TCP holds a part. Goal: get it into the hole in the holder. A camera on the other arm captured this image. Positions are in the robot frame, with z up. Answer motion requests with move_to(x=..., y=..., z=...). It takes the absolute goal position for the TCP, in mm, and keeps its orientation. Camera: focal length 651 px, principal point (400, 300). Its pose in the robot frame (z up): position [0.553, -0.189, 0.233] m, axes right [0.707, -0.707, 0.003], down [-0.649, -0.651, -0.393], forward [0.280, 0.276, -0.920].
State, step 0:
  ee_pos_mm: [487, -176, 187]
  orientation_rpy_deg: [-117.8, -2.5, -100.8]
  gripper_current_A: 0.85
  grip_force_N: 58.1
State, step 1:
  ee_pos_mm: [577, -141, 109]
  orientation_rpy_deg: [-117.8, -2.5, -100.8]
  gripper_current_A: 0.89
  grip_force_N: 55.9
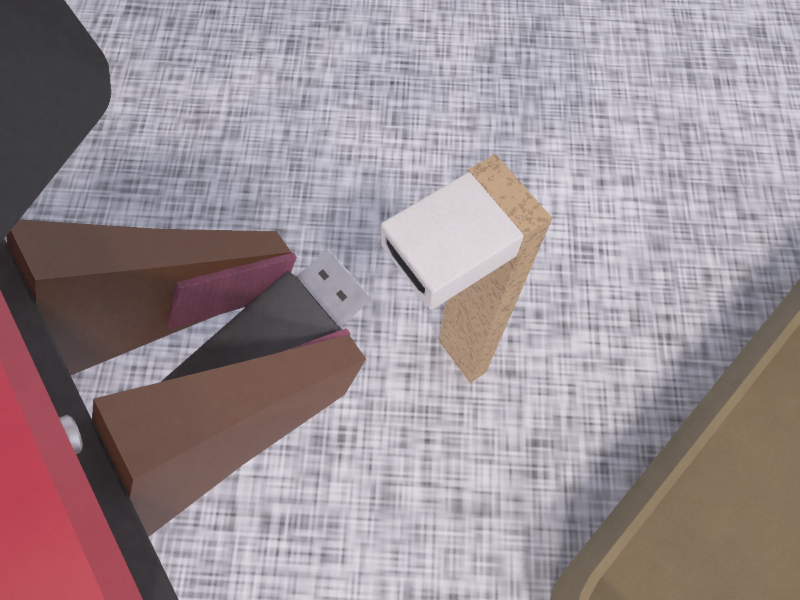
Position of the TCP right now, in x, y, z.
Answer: [577, -141, 109]
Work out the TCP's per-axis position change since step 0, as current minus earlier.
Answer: [90, 35, -78]
